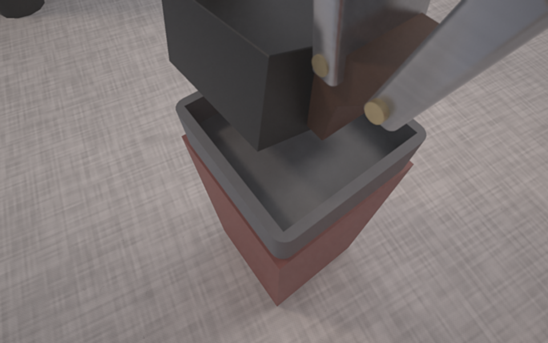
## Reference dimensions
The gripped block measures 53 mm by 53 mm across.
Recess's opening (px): x=298, y=119
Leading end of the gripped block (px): x=275, y=81
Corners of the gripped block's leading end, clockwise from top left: x=169, y=61, x=285, y=38, x=379, y=101, x=257, y=152
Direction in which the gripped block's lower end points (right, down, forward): [-0.14, 0.68, 0.72]
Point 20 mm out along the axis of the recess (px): x=302, y=77
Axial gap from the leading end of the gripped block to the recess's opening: 9.8 mm
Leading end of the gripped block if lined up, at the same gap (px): x=300, y=100
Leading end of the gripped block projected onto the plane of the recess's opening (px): x=275, y=101
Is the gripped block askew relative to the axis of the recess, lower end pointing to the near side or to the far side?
Near side
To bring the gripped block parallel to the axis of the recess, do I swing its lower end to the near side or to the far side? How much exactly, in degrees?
14.7 degrees to the far side
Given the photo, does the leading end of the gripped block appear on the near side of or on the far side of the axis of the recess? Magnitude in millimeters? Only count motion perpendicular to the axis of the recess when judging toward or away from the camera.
8.1 mm to the far side
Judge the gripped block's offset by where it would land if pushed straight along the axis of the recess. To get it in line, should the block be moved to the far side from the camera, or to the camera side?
To the camera side, 8.1 mm.
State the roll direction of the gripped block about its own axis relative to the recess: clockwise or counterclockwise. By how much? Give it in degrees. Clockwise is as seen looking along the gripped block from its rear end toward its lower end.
0.1 degrees clockwise
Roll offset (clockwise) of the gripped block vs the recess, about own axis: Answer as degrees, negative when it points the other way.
+0.1
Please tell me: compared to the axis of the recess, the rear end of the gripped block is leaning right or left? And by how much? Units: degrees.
6.6 degrees right
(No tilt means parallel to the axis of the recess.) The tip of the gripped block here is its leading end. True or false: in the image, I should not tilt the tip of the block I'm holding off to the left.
True
